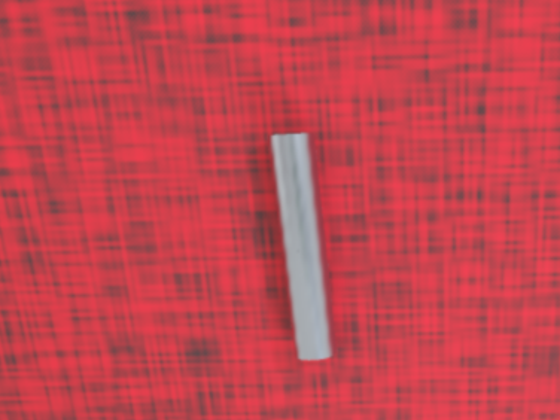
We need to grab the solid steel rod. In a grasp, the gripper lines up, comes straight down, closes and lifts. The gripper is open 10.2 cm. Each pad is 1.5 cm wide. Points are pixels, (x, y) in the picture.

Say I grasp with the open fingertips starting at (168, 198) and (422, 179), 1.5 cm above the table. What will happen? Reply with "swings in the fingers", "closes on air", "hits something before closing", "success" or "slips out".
slips out
